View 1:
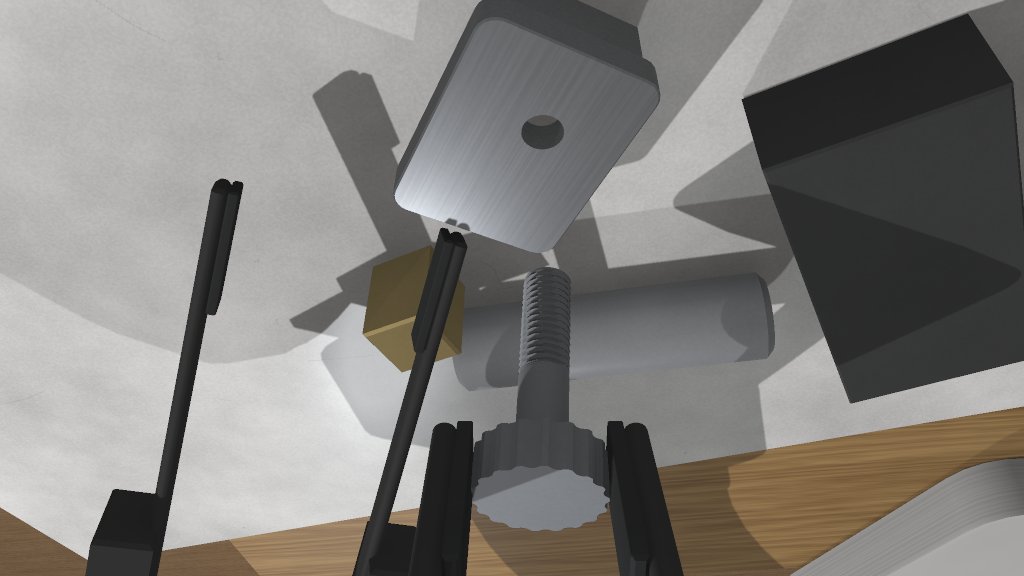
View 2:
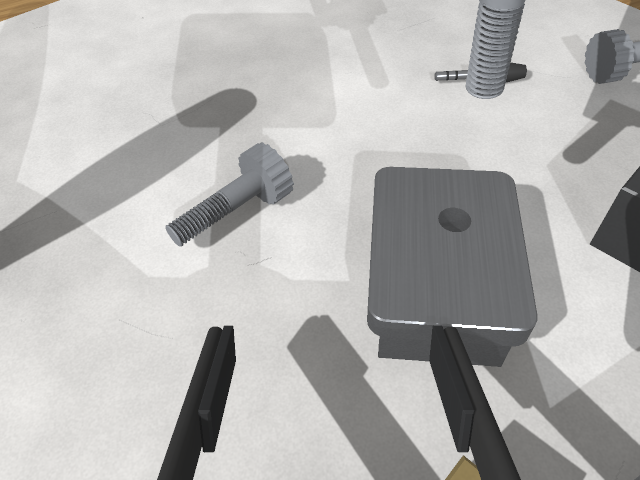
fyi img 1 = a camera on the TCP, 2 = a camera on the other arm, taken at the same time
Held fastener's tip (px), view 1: [547, 281]
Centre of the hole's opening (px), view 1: [542, 132]
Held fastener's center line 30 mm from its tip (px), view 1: [541, 437]
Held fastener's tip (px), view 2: [484, 87]
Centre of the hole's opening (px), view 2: [454, 219]
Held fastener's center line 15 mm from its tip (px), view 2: [498, 20]
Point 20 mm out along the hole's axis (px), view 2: [468, 164]
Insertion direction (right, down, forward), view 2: [0.04, 0.62, 0.78]
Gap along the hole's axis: 40.9 mm
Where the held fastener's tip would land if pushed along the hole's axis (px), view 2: [453, 217]
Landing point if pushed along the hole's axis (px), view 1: [543, 129]
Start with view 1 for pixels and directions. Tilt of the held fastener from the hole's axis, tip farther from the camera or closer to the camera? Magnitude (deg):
Closer, 1°
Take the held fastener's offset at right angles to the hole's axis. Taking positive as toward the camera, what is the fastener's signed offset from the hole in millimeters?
+0.7 mm
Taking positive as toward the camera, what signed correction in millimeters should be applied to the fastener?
-0.7 mm
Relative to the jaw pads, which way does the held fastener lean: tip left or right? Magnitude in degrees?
Right, 3°
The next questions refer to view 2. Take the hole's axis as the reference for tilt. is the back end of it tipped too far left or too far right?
left
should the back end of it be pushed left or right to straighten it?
right
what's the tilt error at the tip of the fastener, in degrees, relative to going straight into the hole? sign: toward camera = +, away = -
-3°
